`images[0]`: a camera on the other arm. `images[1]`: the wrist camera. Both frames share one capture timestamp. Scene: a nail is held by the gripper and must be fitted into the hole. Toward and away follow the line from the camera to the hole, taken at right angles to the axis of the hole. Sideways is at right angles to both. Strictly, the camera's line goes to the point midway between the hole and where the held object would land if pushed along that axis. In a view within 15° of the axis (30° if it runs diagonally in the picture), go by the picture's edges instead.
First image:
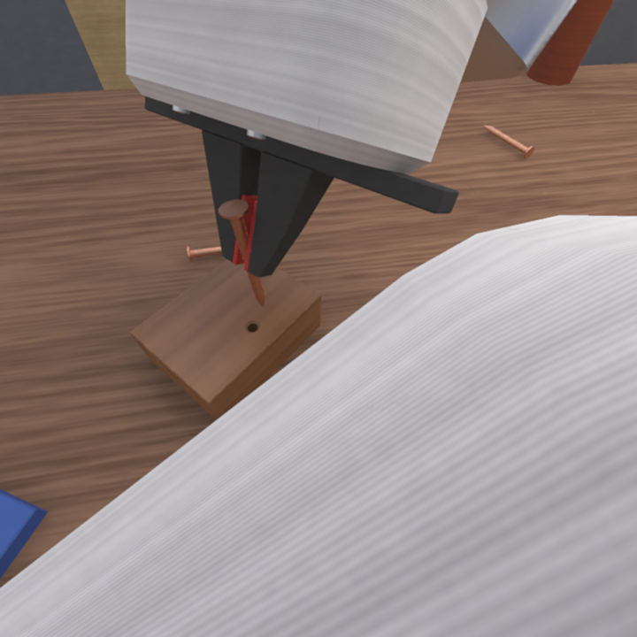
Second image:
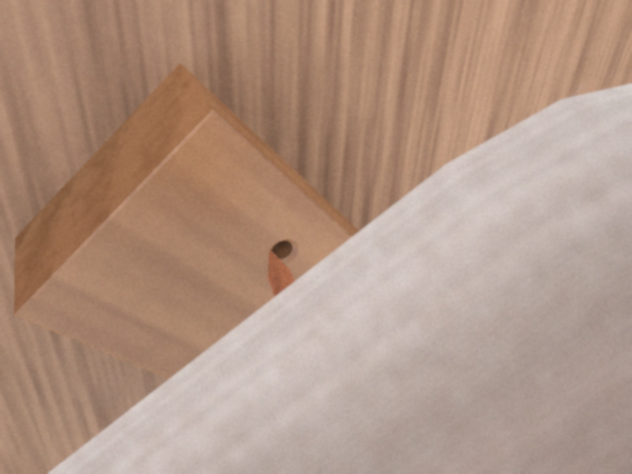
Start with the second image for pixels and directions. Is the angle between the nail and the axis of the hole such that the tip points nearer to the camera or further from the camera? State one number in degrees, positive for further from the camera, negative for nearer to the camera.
-2
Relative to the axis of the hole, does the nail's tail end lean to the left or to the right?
Left
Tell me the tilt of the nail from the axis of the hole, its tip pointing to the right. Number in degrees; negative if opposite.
7
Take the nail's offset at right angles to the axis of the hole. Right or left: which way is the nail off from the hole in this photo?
It's off to the left.
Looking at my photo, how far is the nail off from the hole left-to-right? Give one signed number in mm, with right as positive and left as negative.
-2 mm
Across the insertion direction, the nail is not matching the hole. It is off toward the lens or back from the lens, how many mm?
Toward the lens, 8 mm.
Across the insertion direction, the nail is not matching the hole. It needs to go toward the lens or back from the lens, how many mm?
Back from the lens, 8 mm.
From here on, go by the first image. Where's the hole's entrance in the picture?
x=252, y=326
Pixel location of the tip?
x=263, y=306
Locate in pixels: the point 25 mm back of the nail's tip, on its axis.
x=250, y=264
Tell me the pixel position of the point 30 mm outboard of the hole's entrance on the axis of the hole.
x=241, y=283
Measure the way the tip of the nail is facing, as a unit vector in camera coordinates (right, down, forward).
[0.07, 0.63, 0.77]
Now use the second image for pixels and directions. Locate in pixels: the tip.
x=270, y=252
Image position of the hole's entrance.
x=283, y=252
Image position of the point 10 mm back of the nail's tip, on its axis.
x=283, y=286
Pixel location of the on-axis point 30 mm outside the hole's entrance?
x=343, y=346
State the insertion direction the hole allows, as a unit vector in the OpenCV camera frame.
[-0.40, -0.54, 0.74]
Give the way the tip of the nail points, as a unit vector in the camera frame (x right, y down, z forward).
[-0.31, -0.62, 0.72]
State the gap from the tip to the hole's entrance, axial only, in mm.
7
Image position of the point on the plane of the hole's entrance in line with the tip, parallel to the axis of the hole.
x=259, y=234
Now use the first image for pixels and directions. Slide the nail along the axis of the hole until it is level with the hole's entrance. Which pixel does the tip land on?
x=264, y=315
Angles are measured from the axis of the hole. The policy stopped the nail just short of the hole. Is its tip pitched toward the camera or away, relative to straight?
Its tip is pitched toward the camera.
